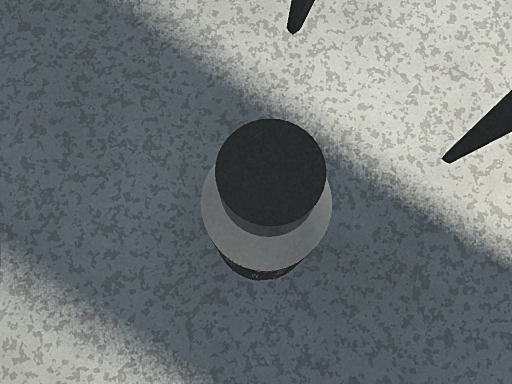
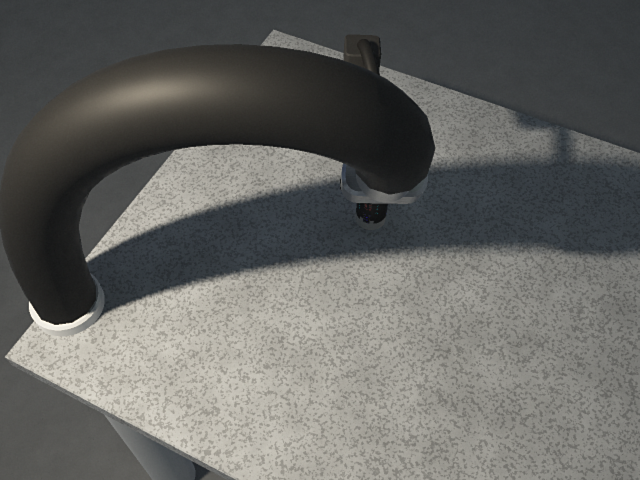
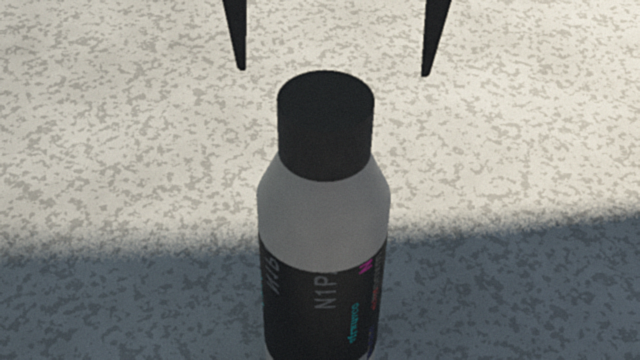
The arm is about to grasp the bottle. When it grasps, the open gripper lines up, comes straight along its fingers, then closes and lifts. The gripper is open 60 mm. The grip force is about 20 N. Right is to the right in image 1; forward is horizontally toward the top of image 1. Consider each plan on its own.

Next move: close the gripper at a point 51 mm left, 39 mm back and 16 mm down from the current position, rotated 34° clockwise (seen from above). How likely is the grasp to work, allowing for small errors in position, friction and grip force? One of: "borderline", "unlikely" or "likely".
likely

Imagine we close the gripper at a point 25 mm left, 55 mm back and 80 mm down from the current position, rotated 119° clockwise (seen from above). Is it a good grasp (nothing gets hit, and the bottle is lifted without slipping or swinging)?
No.

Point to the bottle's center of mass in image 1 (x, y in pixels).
[264, 219]

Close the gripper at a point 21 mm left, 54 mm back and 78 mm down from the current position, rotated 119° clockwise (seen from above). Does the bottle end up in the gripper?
No

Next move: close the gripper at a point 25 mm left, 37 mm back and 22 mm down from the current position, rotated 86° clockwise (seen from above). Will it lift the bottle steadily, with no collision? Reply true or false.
true

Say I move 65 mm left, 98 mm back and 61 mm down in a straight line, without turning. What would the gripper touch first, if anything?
The bottle

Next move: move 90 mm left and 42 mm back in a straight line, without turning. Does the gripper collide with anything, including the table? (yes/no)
yes

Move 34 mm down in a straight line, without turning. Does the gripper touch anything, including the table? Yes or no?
No

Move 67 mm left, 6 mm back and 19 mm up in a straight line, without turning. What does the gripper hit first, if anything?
The bottle
